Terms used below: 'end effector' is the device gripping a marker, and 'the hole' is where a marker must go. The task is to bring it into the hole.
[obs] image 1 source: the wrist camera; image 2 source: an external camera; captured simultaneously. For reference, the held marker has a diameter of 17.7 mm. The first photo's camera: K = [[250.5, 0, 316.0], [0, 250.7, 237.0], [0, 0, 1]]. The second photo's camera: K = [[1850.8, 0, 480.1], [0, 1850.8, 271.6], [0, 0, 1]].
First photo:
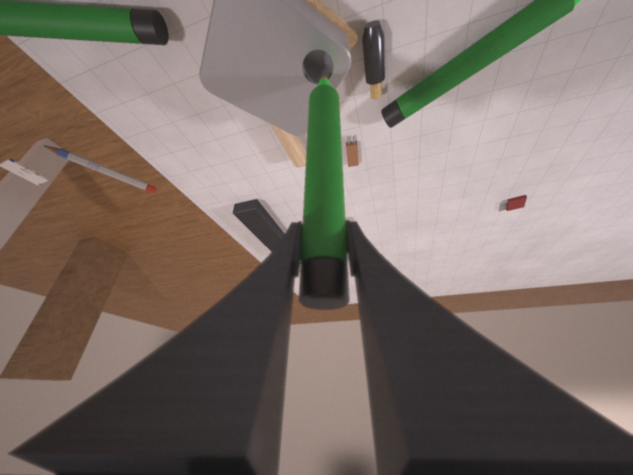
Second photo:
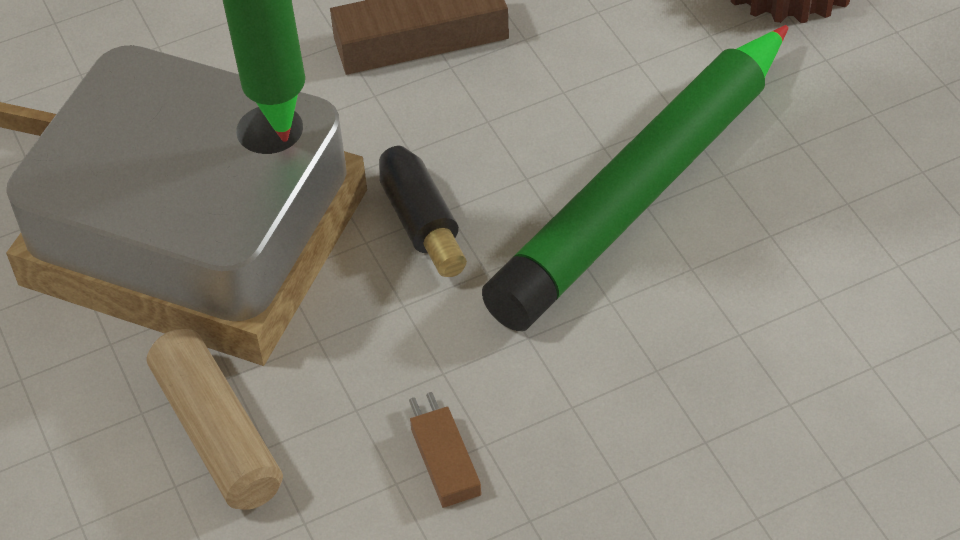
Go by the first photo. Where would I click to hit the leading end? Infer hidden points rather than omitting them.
(324, 76)
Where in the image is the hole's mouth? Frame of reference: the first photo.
(317, 67)
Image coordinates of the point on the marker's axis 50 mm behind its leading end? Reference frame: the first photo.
(324, 128)
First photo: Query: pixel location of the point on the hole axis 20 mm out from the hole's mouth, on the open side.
(317, 85)
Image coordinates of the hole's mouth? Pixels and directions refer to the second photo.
(269, 128)
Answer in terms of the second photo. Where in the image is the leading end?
(284, 139)
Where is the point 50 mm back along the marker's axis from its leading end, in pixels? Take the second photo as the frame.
(260, 16)
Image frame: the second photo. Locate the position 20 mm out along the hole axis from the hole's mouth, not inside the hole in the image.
(260, 80)
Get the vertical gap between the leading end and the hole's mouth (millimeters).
0.2 mm
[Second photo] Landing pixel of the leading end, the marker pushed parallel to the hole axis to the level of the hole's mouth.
(284, 139)
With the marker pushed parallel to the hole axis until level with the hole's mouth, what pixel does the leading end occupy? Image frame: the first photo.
(324, 76)
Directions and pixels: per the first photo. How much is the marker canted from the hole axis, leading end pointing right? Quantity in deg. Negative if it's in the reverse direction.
+1
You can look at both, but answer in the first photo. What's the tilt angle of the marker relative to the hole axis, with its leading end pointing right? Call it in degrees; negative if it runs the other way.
+1
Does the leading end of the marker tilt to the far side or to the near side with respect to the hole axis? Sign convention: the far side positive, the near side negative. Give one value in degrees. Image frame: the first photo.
-2
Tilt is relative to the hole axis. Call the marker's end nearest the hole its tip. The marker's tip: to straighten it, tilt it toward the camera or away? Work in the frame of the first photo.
Away, by 2°.
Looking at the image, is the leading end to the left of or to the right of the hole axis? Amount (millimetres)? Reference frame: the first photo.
Right, 3.8 mm
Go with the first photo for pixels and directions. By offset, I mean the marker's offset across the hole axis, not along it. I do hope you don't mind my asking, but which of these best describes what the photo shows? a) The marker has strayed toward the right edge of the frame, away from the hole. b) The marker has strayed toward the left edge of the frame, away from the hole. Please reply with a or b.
a
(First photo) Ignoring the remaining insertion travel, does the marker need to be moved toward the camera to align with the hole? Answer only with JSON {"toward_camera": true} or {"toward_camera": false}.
{"toward_camera": true}
